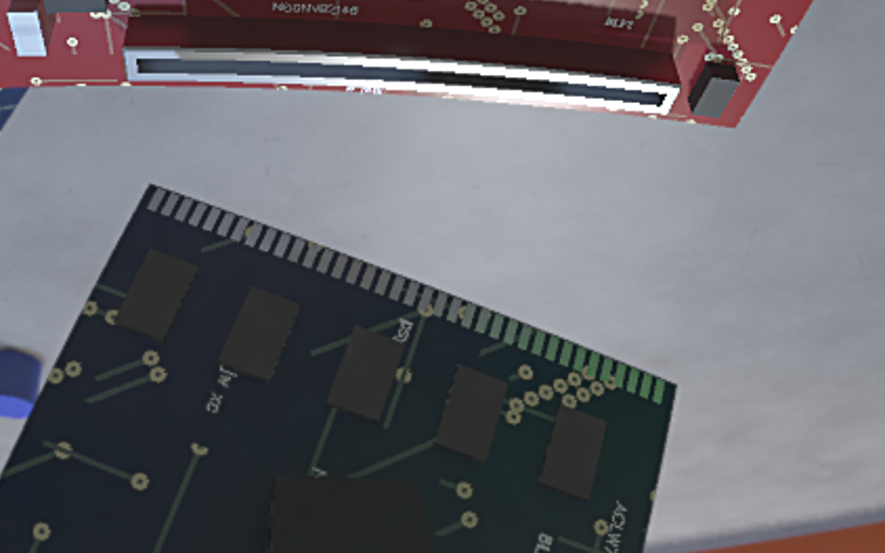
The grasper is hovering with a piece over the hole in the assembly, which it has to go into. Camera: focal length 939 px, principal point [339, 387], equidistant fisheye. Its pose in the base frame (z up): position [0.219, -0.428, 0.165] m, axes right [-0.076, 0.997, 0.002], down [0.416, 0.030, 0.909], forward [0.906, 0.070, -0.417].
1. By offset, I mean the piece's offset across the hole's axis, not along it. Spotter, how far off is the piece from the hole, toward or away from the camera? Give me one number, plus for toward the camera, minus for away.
-7.8 mm
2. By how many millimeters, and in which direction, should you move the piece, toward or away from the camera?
7.8 mm toward the camera
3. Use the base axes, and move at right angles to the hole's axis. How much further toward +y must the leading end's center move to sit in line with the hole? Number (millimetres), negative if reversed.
-0.6
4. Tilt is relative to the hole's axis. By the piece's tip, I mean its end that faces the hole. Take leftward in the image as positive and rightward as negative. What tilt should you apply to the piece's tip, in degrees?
19°
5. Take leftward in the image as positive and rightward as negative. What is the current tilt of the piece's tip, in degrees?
-19°
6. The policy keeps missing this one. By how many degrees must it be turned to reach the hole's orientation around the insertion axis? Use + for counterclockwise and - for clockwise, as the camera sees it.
4°
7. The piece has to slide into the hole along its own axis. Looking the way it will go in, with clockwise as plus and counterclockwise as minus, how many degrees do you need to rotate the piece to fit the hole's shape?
-4°
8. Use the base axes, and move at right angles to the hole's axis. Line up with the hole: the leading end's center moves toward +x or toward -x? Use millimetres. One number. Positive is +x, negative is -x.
-7.8
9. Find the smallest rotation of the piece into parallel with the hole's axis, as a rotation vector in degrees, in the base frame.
[-19, -1, 0]
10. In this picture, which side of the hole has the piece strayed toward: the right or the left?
It has strayed toward the left.
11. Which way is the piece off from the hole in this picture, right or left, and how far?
Left, 0.7 mm
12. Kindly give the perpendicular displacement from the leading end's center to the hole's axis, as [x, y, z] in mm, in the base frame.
[-7.8, -0.6, 0.0]
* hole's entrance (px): [410, 75]
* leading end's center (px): [417, 283]
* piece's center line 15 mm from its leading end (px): [382, 380]
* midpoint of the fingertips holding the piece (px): [339, 493]
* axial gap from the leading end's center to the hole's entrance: 30.3 mm
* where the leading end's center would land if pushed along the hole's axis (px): [407, 111]
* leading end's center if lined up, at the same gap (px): [421, 251]
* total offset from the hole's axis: 7.8 mm
